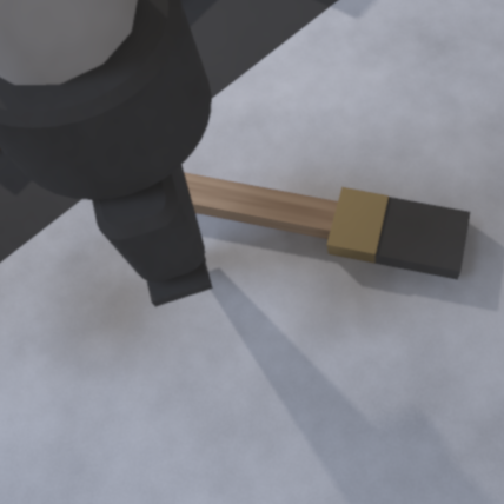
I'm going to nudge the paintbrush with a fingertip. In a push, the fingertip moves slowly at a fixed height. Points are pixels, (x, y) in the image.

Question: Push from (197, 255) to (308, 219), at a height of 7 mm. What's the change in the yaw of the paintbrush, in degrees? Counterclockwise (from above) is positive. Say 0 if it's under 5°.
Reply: -10
